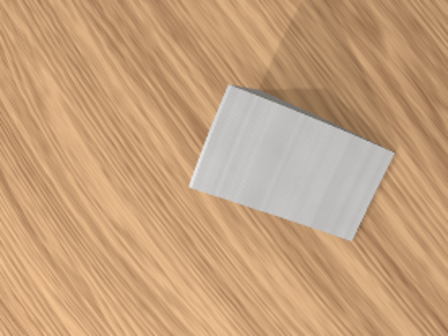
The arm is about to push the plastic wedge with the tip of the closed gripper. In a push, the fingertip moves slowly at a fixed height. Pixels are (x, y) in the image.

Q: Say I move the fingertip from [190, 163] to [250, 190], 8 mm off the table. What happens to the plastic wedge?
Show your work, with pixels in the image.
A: In the image, it goes mostly right.
The center of mass is at [277, 156]. Projected to the push's height, it's at [281, 155].
The push's line passes below the center of mass.
Pushing right, below the center of mass, turns it counterclockwise.
Answer: It slides, and turns counterclockwise by about 35° (seen from above).
